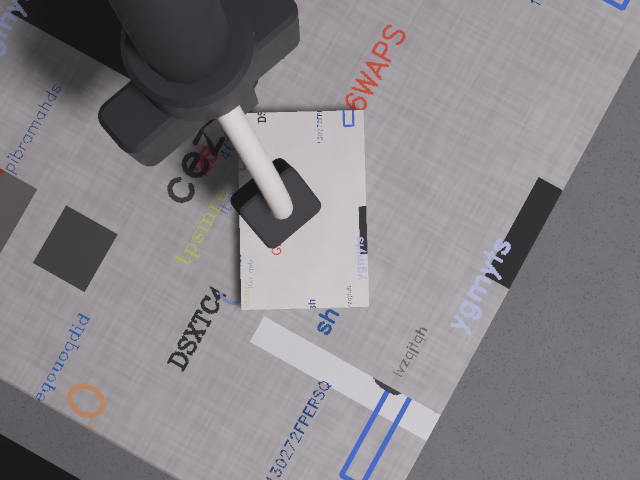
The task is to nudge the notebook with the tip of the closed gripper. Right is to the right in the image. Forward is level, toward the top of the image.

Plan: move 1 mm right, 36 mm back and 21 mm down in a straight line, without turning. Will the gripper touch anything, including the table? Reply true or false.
true
